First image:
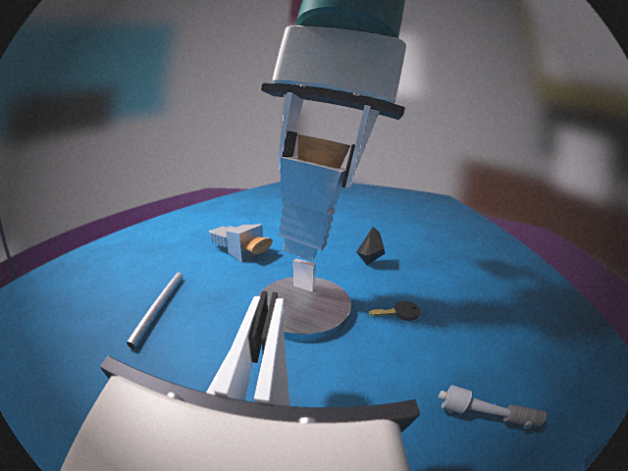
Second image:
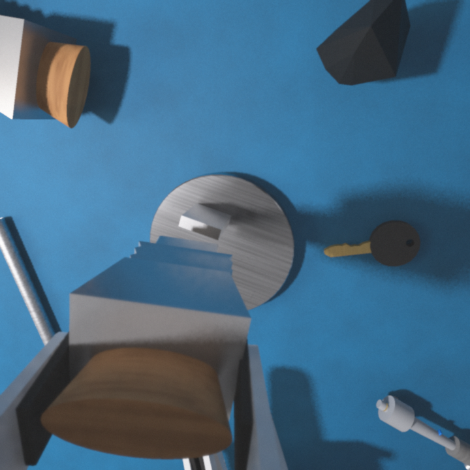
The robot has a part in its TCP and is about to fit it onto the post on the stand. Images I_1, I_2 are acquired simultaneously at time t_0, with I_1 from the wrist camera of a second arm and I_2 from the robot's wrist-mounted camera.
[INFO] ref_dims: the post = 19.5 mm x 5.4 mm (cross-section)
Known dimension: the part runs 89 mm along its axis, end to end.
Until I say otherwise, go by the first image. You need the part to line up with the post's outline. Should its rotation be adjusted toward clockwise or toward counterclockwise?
It should be adjusted toward clockwise.
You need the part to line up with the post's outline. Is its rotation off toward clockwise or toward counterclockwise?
It's off toward counterclockwise.
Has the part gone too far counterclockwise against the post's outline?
Yes
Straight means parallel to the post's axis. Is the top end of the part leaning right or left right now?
Right
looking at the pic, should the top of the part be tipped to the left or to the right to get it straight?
left
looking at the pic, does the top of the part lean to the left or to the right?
right
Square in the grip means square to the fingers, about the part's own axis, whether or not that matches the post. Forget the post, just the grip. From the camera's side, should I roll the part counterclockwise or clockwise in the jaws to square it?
counterclockwise
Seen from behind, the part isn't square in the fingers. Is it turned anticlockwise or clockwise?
clockwise
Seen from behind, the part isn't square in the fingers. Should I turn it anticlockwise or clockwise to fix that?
anticlockwise
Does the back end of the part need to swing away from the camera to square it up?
Yes
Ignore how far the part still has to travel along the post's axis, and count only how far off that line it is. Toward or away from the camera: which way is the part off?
Toward the camera
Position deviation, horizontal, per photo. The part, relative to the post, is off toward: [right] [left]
Left
